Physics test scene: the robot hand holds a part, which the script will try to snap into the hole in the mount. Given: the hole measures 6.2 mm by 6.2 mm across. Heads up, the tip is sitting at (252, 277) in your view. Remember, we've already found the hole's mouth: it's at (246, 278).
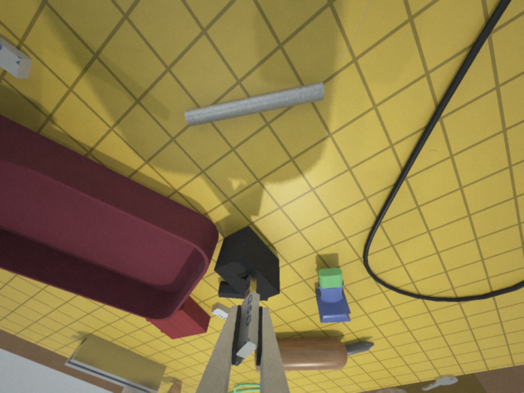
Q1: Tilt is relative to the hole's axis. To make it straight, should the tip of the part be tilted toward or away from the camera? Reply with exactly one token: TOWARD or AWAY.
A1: TOWARD
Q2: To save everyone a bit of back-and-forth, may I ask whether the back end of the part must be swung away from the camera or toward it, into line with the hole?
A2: Away
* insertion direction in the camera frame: [0.05, -0.49, 0.87]
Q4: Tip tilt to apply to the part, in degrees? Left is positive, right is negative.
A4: -2°
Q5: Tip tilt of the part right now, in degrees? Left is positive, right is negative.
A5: +2°
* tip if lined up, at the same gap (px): (246, 280)
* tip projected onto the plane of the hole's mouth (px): (252, 276)
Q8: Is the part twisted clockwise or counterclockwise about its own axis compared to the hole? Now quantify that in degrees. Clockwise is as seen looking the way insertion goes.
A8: Unclear from this view: probably between 15° clockwise and 30° counterclockwise. A closer look or another angle would help.
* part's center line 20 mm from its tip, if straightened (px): (249, 307)
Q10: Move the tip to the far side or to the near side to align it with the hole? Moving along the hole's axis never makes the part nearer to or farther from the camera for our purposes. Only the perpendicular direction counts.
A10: far side
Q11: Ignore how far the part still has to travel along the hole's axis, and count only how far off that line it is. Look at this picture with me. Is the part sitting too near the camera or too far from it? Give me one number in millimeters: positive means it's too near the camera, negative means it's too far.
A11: +3.4 mm
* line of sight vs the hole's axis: 54°
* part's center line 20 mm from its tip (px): (250, 304)
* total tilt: 8°
